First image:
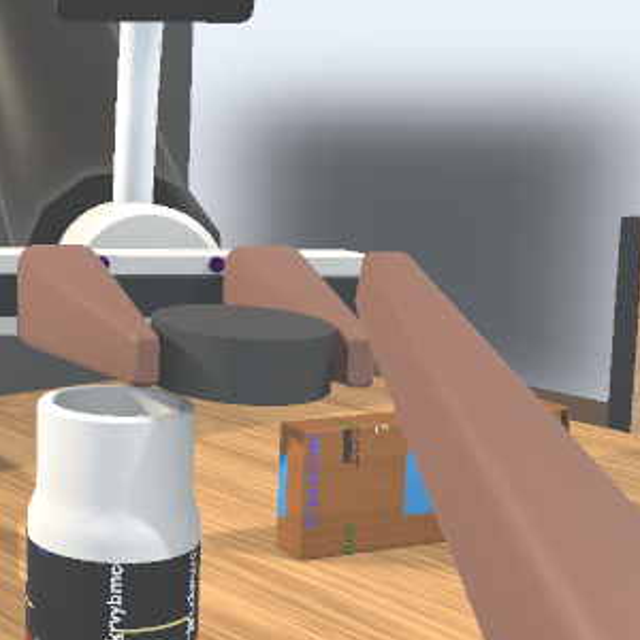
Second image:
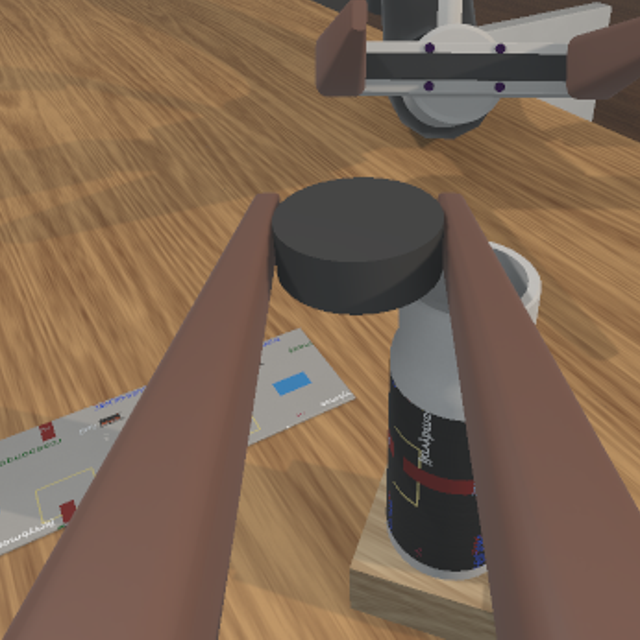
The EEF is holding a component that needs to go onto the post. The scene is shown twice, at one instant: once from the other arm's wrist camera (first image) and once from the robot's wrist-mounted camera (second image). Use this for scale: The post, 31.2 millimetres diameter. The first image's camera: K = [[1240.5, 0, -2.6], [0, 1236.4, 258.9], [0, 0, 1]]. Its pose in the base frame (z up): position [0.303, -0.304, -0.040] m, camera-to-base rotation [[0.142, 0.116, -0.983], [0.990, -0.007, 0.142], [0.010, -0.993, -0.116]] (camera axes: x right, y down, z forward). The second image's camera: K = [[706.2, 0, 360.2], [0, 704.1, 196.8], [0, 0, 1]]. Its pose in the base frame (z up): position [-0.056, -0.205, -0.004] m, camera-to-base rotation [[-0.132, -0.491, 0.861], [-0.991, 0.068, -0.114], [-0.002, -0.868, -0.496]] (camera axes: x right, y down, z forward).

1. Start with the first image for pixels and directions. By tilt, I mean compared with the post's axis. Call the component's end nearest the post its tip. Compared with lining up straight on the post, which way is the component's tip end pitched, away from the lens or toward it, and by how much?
Away from the lens, 2°
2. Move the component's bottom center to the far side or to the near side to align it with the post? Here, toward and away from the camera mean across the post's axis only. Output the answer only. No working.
near side
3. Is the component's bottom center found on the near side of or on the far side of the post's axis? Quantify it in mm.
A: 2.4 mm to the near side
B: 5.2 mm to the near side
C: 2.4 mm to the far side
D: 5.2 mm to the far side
D
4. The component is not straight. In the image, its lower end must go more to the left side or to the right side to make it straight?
right
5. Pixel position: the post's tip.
(115, 400)
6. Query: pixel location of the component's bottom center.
(238, 382)
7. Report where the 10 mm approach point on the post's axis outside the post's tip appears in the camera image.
(117, 351)
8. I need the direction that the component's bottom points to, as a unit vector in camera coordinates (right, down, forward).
[-0.04, 0.99, 0.15]
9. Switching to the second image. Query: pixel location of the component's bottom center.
(359, 265)
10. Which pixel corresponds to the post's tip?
(470, 274)
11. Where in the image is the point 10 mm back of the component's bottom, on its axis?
(358, 225)
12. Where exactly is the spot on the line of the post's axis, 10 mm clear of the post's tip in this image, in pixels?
(473, 237)
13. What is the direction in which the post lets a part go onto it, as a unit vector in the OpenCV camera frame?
[0.00, 0.87, 0.50]
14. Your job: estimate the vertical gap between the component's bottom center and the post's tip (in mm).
3.6
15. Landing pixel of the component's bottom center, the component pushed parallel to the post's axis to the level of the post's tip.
(359, 278)
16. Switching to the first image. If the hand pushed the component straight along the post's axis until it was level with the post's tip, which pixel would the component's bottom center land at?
(237, 400)
